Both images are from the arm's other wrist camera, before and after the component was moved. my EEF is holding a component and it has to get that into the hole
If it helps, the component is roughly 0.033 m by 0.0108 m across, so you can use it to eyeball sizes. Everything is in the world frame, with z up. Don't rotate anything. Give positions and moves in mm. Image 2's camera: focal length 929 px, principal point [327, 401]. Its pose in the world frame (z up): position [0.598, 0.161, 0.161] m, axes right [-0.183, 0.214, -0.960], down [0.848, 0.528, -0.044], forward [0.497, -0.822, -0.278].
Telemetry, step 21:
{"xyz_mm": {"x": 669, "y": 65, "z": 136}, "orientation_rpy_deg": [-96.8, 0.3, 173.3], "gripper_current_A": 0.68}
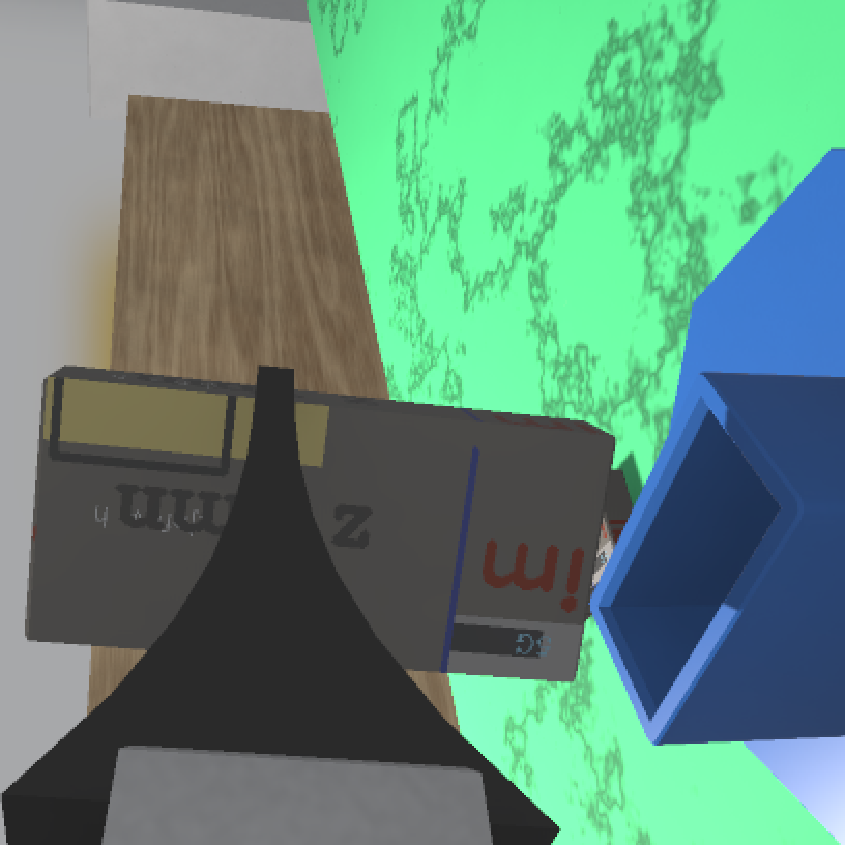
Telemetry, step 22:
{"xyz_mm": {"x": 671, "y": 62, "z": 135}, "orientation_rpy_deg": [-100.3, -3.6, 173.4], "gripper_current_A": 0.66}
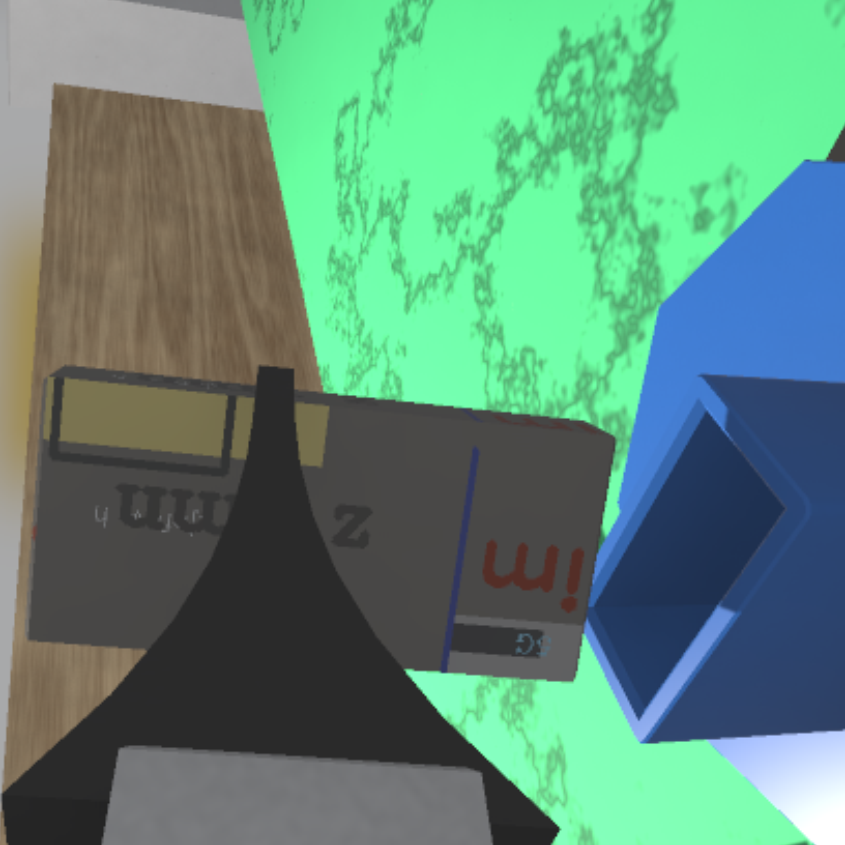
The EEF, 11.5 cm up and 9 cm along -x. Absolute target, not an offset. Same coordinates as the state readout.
{"x": 581, "y": 62, "z": 250}
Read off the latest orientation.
[-100.3, -3.6, 173.4]
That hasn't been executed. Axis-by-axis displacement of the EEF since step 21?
{"x": 2, "y": -3, "z": -1}
